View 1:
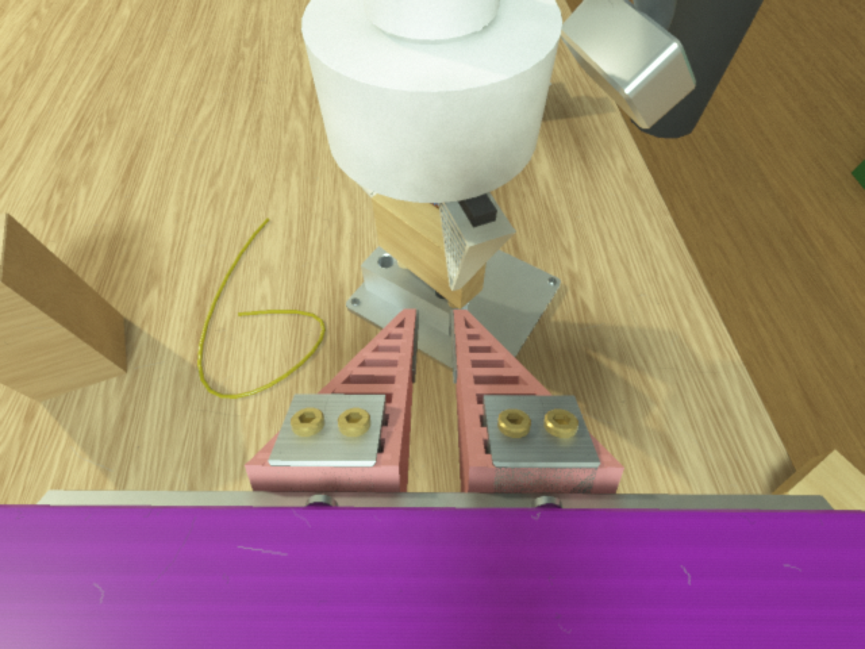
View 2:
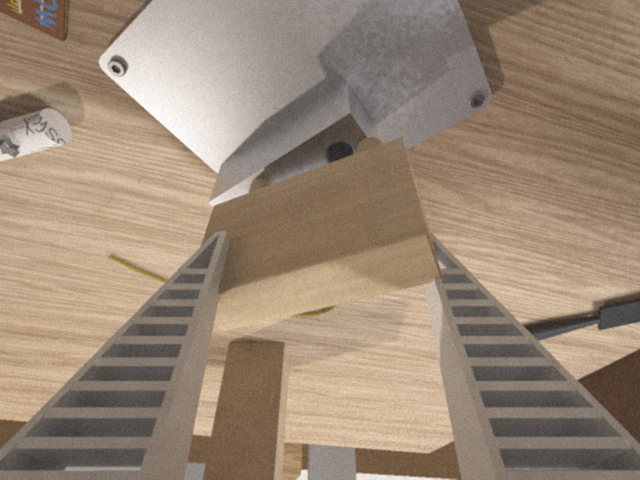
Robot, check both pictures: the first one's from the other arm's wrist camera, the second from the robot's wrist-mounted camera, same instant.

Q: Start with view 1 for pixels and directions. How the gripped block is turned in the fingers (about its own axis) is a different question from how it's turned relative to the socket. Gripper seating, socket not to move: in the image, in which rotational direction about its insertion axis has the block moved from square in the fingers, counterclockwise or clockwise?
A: Counterclockwise
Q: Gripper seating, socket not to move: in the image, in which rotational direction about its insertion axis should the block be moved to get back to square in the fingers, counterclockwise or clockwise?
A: Clockwise
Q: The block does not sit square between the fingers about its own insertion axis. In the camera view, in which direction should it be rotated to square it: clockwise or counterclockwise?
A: Clockwise
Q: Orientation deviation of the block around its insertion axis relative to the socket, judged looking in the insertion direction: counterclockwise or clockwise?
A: clockwise
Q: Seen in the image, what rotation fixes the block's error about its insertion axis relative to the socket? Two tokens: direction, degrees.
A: anticlockwise 11
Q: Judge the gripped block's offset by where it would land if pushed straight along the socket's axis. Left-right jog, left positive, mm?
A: 9 mm
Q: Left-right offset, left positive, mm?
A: -9 mm
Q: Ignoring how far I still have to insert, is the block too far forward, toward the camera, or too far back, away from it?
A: It's too far forward.
